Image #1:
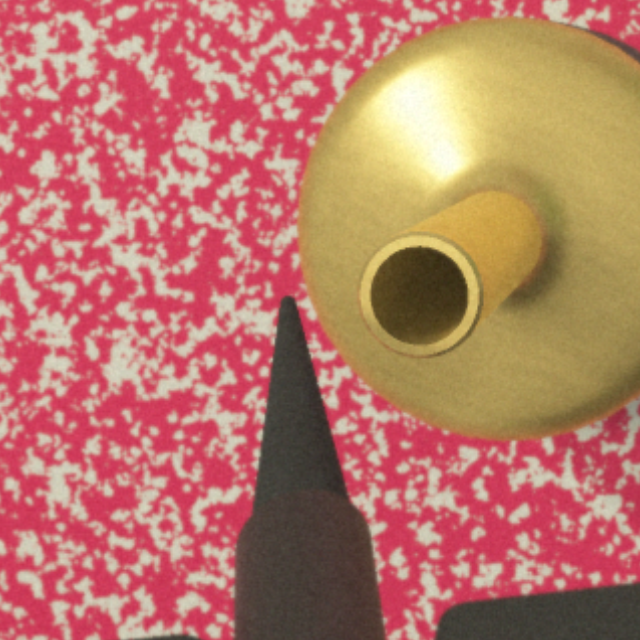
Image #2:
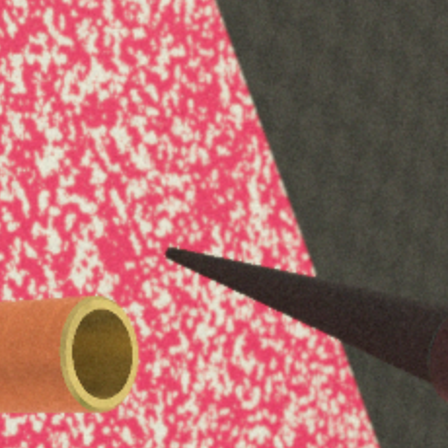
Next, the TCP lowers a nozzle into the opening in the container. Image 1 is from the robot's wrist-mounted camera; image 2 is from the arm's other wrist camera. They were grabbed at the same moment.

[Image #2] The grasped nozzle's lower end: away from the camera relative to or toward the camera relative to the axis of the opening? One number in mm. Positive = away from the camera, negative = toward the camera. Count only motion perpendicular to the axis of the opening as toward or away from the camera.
2.8
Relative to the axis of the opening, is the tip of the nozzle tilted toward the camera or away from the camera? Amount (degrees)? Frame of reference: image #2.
17 degrees away
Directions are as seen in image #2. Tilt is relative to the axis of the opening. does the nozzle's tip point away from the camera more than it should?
yes
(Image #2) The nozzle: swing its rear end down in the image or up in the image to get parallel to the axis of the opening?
Up
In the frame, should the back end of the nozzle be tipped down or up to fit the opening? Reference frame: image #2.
up
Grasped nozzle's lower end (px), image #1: [288, 302]
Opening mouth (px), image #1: [419, 295]
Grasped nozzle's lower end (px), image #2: [170, 253]
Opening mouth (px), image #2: [103, 354]
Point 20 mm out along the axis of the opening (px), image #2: [268, 348]
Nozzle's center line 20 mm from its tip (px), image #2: [300, 296]
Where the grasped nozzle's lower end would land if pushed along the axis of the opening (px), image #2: [114, 257]
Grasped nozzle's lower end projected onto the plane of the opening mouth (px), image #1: [311, 289]
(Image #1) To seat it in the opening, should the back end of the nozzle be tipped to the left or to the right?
left
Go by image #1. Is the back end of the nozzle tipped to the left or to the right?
right
